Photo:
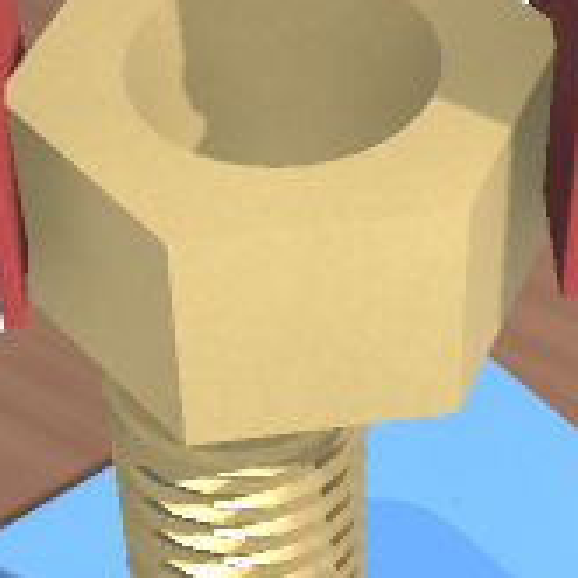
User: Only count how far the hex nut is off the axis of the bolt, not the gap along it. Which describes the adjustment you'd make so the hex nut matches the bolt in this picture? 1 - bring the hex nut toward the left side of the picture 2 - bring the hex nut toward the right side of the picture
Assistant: 1

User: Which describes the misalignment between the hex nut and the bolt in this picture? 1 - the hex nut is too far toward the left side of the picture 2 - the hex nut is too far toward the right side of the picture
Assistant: 2
